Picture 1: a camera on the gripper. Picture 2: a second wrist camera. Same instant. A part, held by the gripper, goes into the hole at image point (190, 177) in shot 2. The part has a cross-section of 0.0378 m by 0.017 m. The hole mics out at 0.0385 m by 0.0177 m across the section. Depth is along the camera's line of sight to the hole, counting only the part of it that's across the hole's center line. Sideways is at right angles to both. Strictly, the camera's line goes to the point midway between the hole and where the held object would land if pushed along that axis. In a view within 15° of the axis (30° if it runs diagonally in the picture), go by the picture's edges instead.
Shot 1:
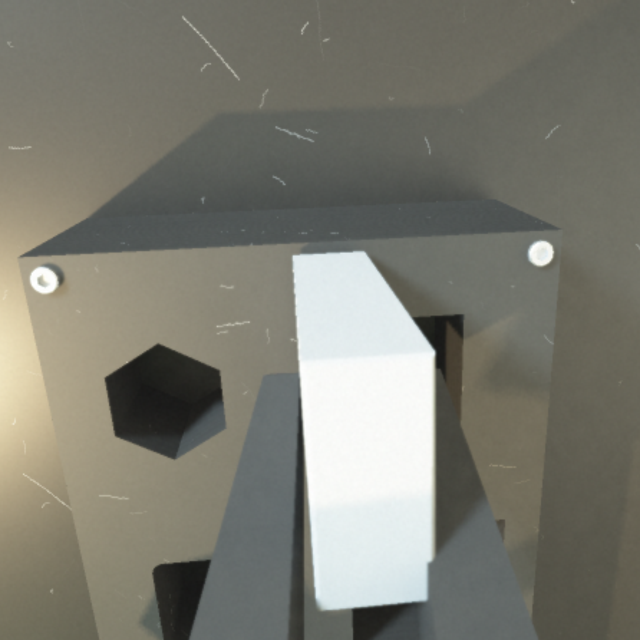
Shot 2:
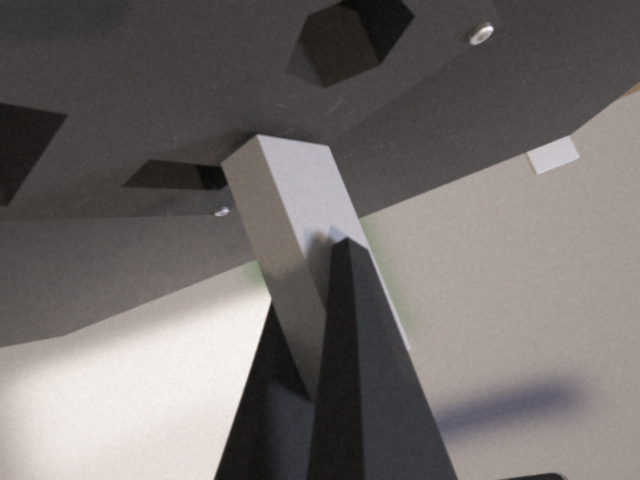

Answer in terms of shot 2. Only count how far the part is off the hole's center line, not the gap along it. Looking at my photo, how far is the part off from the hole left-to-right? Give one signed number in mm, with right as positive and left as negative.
+30.6 mm
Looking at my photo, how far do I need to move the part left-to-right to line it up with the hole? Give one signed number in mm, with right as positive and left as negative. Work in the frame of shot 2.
-30.6 mm
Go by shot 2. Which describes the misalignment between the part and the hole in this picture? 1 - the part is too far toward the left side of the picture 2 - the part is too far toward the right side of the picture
2
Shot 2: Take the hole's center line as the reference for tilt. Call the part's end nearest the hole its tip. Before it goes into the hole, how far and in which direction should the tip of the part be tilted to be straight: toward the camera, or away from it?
2.1° away from the camera
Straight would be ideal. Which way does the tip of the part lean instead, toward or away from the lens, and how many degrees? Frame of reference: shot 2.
Toward the lens, 2.1°
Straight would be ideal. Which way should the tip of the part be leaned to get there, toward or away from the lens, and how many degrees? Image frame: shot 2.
Away from the lens, 2.1°
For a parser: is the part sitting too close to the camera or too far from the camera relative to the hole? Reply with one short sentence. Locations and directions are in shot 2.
It is too close to the camera.
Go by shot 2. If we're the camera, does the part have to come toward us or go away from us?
away from us
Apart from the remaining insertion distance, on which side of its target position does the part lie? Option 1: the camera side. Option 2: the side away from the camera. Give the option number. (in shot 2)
1
